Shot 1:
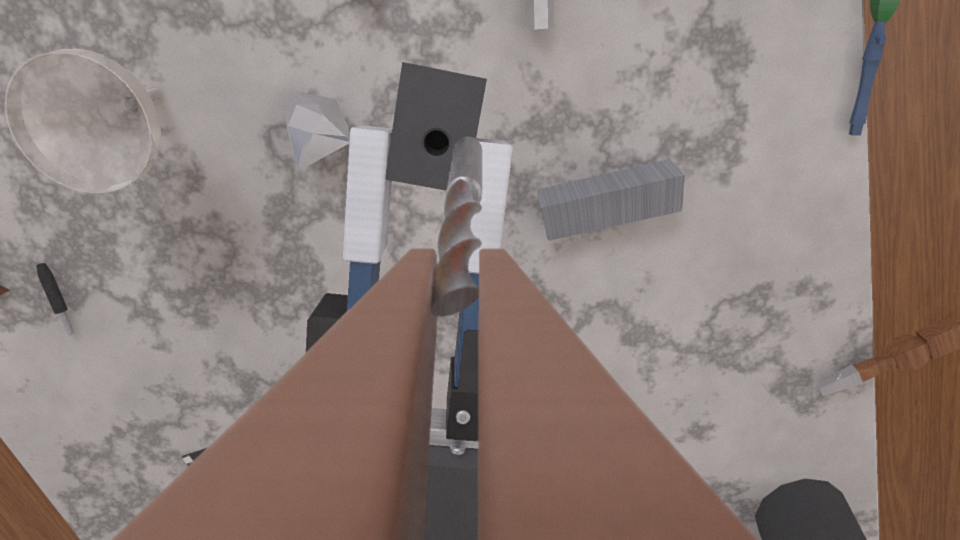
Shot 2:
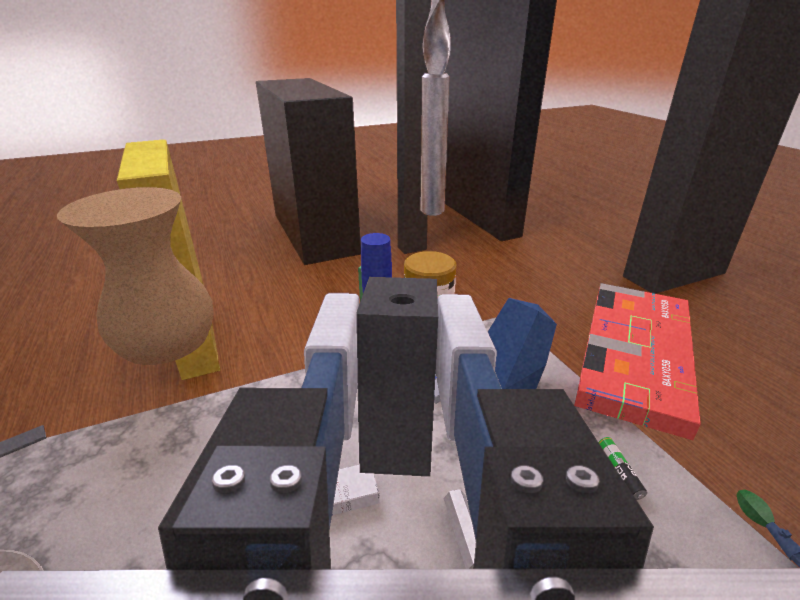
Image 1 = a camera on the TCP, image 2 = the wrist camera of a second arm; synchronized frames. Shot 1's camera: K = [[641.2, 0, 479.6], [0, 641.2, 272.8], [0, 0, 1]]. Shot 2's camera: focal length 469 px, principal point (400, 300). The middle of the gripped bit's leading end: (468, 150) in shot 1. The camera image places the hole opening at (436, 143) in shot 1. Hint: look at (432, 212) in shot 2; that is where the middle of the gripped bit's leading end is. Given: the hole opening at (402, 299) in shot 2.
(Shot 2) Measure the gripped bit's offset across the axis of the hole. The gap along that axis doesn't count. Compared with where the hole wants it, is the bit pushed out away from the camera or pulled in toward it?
Pushed out

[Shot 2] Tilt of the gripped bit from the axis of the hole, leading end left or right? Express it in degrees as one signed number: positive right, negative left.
1

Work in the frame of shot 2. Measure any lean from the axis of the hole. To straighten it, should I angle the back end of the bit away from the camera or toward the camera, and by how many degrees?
Away from the camera, 8 degrees

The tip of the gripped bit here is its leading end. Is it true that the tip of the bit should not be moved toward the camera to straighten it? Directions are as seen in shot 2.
No

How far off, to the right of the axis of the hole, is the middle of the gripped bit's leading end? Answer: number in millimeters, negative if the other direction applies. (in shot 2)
8.1

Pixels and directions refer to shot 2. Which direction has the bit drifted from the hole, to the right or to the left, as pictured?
It has drifted to the right.
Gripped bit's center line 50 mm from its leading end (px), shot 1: (461, 220)
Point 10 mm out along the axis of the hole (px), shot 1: (435, 146)
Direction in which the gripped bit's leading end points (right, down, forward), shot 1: [0.00, -0.41, 0.91]
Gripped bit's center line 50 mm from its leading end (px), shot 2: (437, 8)
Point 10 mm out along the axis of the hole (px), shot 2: (403, 267)
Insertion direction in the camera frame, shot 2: [-0.01, 0.93, 0.38]
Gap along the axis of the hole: 26.5 mm
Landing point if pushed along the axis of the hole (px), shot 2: (429, 297)
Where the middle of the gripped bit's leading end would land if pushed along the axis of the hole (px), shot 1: (466, 140)
